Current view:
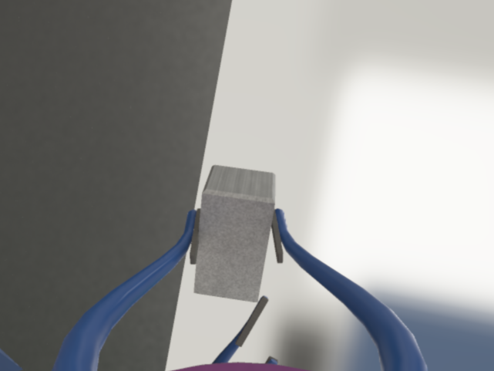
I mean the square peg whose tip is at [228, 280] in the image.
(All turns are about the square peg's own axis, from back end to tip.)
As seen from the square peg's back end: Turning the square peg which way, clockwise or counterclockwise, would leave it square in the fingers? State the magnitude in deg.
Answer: counterclockwise, 5 degrees
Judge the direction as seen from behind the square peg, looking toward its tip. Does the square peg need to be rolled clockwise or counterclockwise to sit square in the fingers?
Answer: counterclockwise
